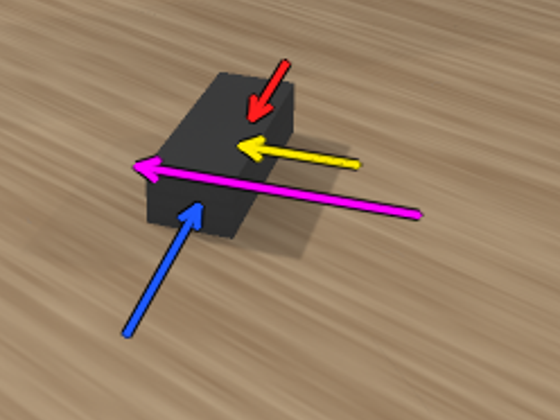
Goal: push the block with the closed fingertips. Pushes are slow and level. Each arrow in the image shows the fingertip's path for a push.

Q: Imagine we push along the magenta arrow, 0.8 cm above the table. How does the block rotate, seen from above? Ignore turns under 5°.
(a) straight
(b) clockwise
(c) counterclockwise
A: b
